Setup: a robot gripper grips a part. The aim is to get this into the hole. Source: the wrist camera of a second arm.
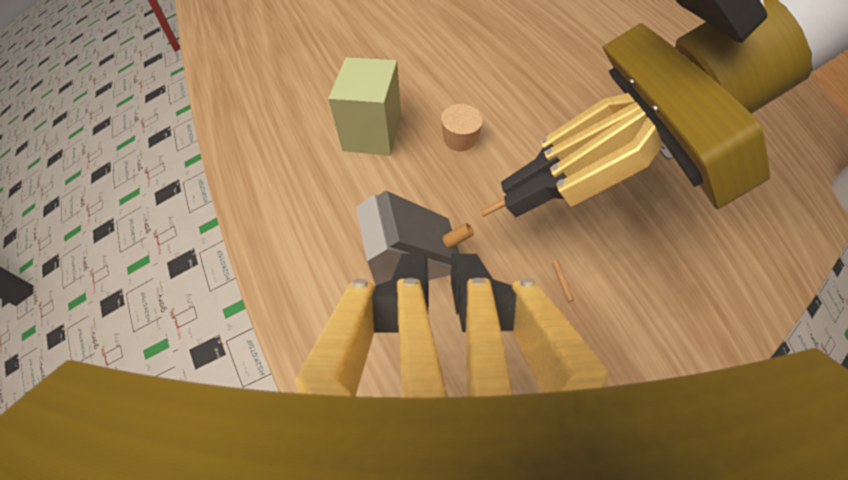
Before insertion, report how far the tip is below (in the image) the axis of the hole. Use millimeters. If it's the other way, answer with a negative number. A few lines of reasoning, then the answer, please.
Tip at x=481, y=213, hole at x=470, y=229
Gap along the axis ≈ 10.3 mm
Pushed straight in, it lands at x=469, y=220
Its miss has a component of 7.7 px up in the image
Scale that way ≈ 1.49 px/mm
Offset = 7.7 / 1.49 = 5.2 mm
So: -5.2

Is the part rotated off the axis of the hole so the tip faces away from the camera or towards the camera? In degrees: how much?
0°

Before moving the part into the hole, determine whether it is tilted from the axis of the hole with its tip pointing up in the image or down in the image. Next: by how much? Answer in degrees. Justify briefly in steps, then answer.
Tip at x=481, y=213
10 mm back along its center line: x=494, y=207
If it were straight, that would be at x=494, y=206
The difference has a component of 0.7 px down in the image
At about 1.52 px/mm, that's 0.7 / 1.52 = 0.5 mm
Its tail end leans asin(0.5 / 10) = 3° that way, so its tip points up in the image
So: Up, 3°

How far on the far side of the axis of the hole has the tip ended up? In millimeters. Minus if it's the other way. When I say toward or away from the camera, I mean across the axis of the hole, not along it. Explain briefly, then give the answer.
Tip at x=481, y=213, hole at x=470, y=229
Gap along the axis ≈ 10.3 mm
Pushed straight in, it lands at x=469, y=220
Its miss has a component of 3.8 px away from the camera
Scale that way ≈ 0.55 px/mm
Offset = 3.8 / 0.55 = 6.9 mm
So: 6.9
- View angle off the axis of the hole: 68°
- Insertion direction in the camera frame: [-0.76, 0.44, 0.47]
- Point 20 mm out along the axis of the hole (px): x=495, y=215
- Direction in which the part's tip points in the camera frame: [-0.79, 0.40, 0.47]
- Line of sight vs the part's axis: 71°
